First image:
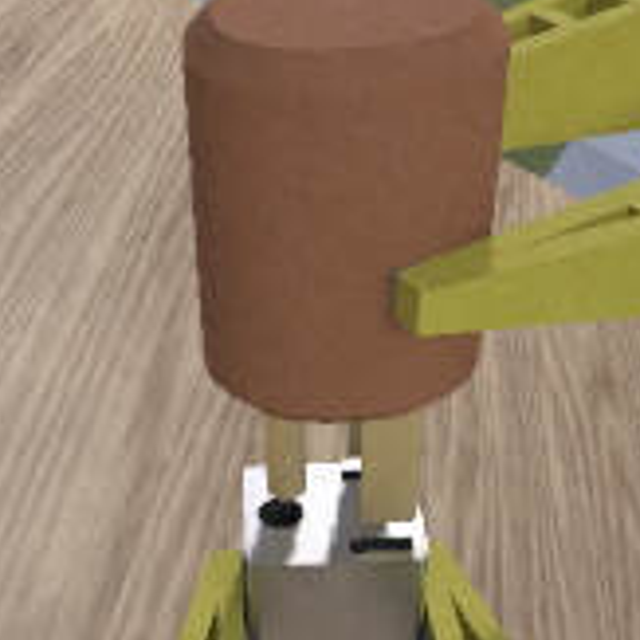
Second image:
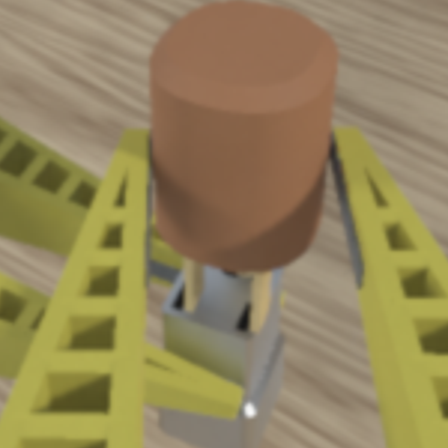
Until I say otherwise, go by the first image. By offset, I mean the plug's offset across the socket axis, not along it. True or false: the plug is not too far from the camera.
False
